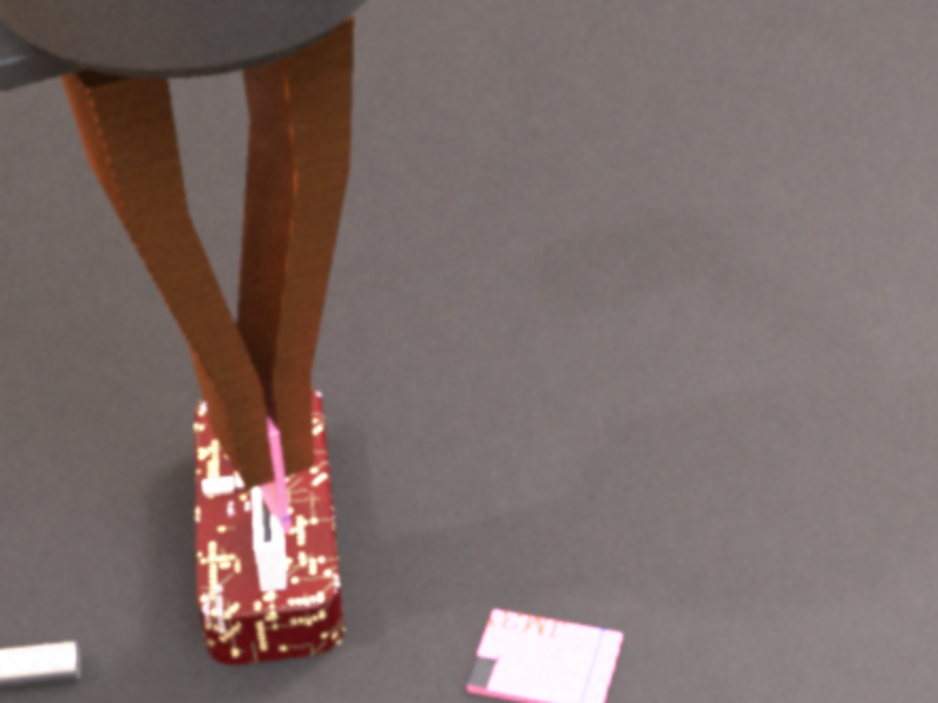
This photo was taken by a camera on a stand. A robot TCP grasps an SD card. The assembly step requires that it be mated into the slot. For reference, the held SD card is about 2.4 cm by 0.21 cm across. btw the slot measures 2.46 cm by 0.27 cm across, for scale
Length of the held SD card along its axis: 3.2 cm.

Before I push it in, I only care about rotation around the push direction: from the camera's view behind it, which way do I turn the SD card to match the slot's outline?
Clockwise
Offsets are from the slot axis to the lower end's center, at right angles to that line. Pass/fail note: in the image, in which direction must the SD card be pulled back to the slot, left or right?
Left
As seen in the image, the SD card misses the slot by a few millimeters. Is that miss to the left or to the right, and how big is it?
To the right, 1 mm
